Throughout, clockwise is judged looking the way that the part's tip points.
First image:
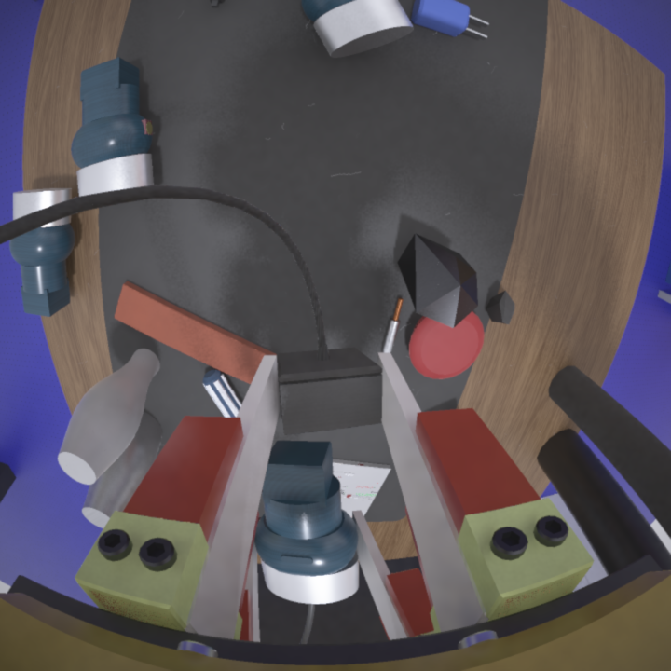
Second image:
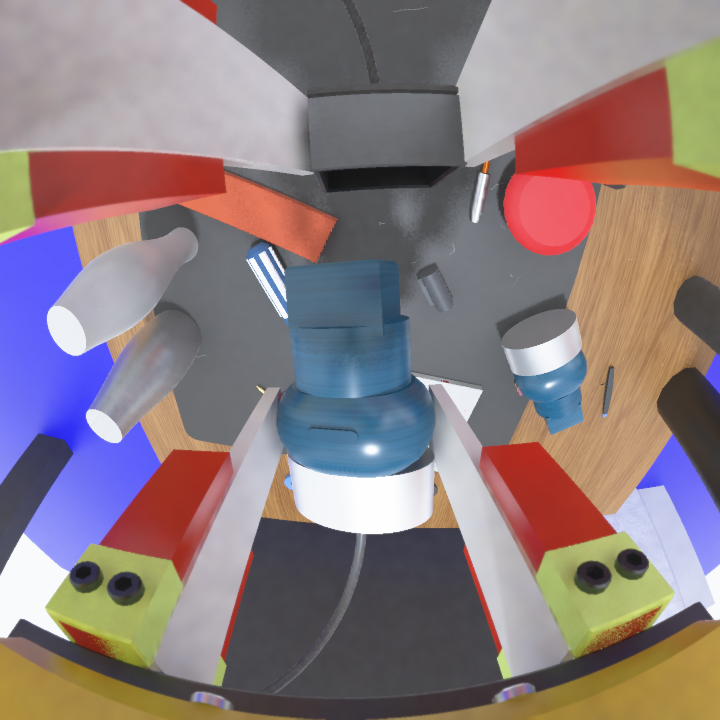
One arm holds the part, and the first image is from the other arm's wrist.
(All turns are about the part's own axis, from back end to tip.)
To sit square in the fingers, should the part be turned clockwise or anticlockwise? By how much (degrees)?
Clockwise, 17.3 degrees
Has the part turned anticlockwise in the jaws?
Yes
